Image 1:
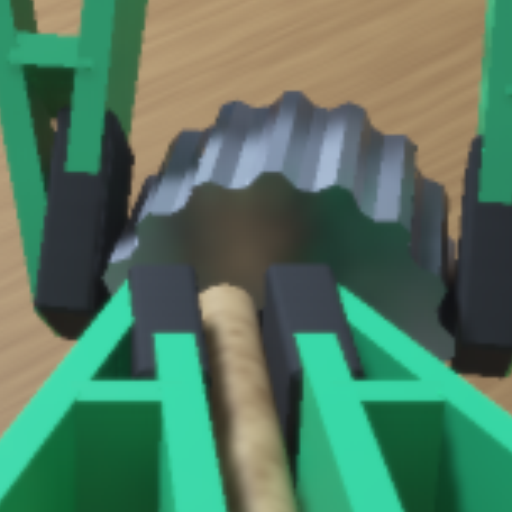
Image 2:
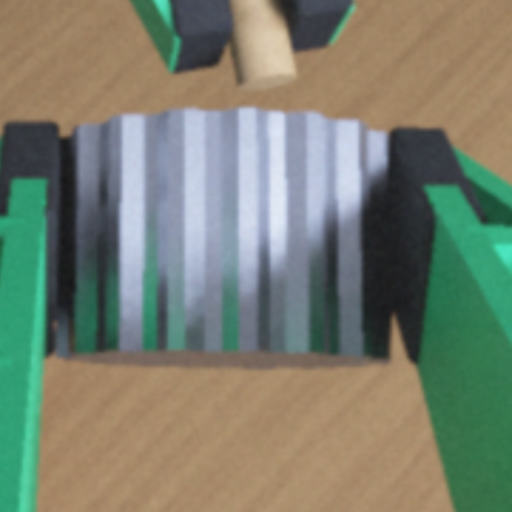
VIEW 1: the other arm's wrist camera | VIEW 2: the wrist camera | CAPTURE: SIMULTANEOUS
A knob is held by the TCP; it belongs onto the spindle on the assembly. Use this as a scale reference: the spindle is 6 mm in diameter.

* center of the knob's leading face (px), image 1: [271, 339]
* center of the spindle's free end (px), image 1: [223, 315]
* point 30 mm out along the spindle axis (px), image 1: [201, 187]
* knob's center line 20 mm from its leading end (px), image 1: [290, 253]
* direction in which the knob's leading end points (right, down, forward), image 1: [-0.19, 0.42, -0.89]
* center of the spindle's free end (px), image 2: [267, 82]
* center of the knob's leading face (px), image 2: [222, 142]
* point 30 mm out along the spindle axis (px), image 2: [329, 381]
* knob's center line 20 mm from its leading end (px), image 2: [222, 339]
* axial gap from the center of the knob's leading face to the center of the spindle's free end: 4.4 mm
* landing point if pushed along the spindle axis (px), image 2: [214, 101]
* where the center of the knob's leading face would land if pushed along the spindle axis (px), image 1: [276, 361]
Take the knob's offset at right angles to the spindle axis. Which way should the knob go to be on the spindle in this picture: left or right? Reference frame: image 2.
right
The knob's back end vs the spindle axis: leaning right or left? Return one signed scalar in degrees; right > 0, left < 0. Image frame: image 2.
-11
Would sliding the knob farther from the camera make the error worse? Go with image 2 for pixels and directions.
Yes
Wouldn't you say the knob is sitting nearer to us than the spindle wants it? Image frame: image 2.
No
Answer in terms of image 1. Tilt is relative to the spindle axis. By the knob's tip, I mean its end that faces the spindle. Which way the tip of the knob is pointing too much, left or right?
It points too much to the left.
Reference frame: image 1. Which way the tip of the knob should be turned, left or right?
It should be turned to the right.
